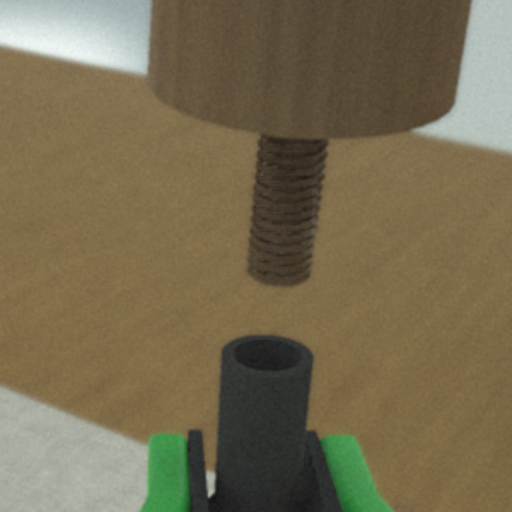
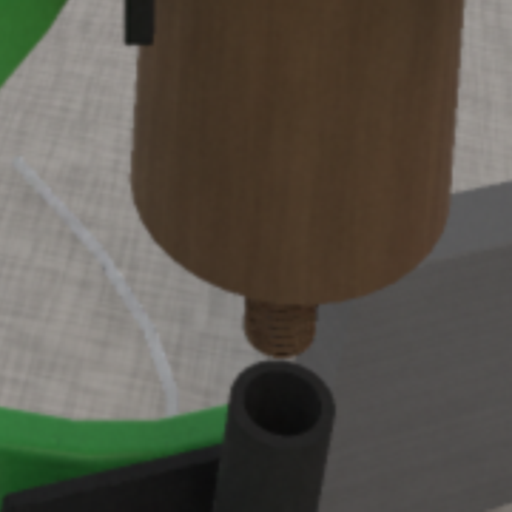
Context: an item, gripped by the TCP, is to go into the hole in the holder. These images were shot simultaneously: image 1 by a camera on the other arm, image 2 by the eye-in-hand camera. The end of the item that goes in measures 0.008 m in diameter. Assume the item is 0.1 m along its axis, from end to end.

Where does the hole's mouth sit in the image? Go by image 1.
[267, 354]
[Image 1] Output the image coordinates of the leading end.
[278, 273]
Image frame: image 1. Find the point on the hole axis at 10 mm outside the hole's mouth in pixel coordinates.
[272, 281]
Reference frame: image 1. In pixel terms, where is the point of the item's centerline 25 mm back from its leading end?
[302, 56]
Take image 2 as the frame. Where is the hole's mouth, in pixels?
[282, 402]
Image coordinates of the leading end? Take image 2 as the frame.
[279, 329]
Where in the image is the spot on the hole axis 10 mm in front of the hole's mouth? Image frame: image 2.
[293, 336]
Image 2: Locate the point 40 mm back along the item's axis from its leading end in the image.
[298, 38]
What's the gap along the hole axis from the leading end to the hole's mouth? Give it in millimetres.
12.0 mm
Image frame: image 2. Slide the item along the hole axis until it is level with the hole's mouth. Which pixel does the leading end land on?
[266, 410]
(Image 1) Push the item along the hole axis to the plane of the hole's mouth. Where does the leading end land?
[271, 362]
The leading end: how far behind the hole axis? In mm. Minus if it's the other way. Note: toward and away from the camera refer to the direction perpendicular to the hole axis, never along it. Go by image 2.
-1.4
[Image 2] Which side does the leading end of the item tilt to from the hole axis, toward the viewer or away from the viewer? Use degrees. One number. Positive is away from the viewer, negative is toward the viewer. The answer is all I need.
4
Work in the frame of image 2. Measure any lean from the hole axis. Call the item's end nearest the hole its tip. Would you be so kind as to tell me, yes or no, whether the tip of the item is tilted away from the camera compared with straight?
Yes
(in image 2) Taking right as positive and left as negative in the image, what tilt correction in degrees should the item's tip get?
-4°
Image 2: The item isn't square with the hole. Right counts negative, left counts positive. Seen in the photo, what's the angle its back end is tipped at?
4°
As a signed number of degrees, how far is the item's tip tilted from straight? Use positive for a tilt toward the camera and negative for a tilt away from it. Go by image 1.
-5°
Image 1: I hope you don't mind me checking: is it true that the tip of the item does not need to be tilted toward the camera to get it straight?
No
